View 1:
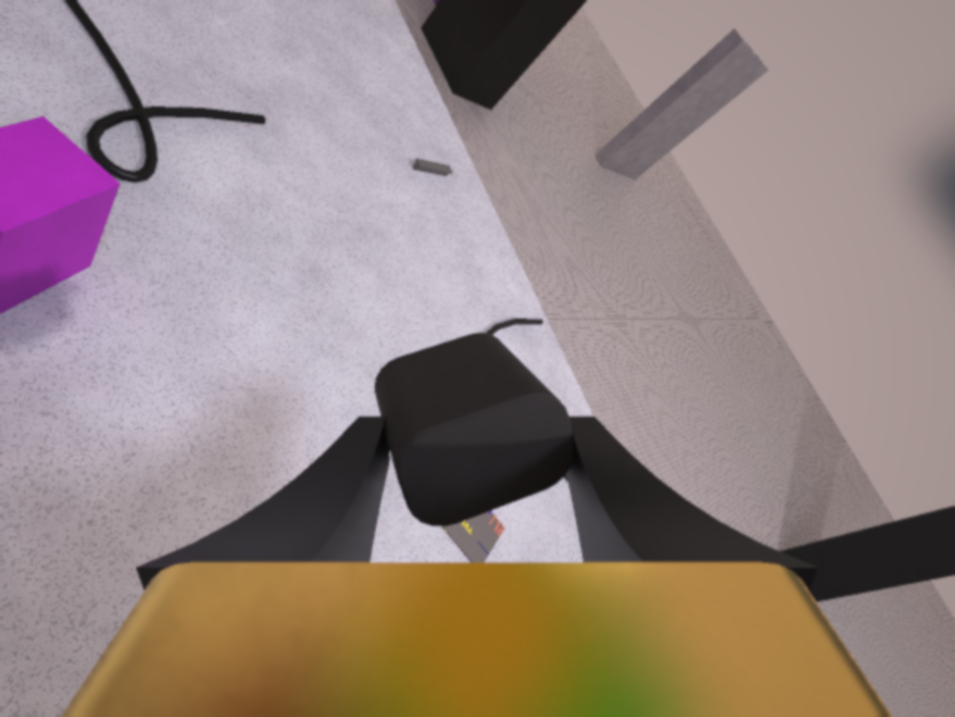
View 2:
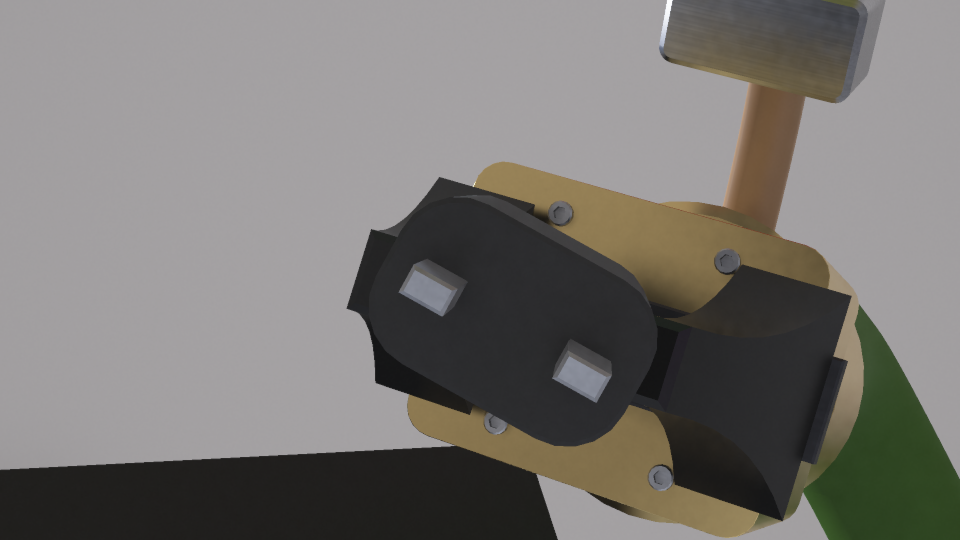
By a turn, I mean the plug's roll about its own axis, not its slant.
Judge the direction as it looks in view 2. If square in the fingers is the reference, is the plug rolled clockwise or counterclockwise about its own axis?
clockwise
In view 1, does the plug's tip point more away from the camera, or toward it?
away
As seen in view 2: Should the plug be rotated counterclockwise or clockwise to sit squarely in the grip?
counterclockwise
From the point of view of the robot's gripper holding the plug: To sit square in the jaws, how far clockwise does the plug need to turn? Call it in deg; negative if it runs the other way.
13.3
